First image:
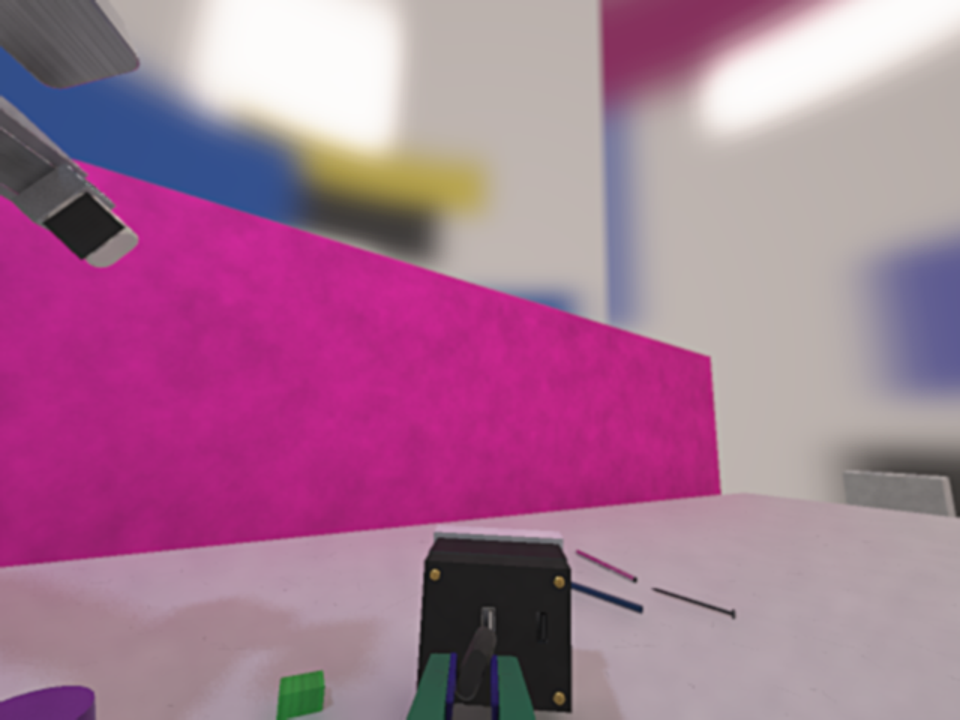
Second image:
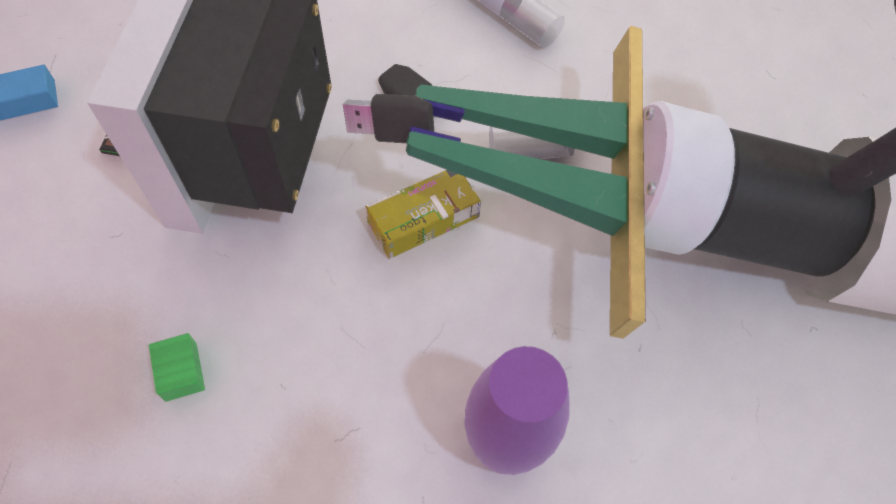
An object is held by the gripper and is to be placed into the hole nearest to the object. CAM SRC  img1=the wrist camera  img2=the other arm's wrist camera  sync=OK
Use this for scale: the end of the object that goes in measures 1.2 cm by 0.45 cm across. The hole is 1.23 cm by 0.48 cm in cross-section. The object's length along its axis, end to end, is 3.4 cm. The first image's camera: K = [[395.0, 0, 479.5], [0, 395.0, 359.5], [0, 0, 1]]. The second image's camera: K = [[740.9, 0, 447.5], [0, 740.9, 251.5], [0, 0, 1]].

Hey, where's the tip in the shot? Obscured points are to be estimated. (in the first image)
(481, 645)
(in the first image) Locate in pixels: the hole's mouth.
(488, 624)
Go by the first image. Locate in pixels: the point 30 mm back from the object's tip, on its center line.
(472, 669)
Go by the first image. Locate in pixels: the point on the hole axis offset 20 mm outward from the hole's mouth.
(486, 647)
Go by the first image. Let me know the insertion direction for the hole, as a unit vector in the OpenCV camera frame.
[0.05, 0.20, 0.98]
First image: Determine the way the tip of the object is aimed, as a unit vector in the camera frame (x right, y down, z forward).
[0.10, 0.40, 0.91]
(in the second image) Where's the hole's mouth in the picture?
(300, 104)
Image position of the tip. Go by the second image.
(346, 116)
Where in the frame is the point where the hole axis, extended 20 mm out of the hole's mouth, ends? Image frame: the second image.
(351, 112)
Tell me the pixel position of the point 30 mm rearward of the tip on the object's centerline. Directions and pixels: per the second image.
(421, 120)
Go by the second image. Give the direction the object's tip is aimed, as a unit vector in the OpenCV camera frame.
[-0.96, -0.10, 0.26]
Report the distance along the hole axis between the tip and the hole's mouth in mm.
18.8 mm
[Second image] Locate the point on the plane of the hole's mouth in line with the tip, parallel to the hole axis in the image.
(298, 109)
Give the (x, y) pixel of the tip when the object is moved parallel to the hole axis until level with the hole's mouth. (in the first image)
(483, 623)
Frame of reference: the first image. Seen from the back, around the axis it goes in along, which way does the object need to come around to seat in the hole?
Counterclockwise
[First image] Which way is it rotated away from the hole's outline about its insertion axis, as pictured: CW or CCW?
CW
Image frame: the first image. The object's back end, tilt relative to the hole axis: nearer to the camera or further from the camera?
nearer
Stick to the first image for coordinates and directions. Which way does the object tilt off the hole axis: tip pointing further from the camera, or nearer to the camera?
further
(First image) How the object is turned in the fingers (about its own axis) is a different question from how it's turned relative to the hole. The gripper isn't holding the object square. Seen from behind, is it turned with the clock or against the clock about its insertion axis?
It's turned with the clock.
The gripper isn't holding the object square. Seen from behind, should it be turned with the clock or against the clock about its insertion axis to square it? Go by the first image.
It should be turned against the clock.
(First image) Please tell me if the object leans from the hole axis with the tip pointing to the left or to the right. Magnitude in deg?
right, 4 deg
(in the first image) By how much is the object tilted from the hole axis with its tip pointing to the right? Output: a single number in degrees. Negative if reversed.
4
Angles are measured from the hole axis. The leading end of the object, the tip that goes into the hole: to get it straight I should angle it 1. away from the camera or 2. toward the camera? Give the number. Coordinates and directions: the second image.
2
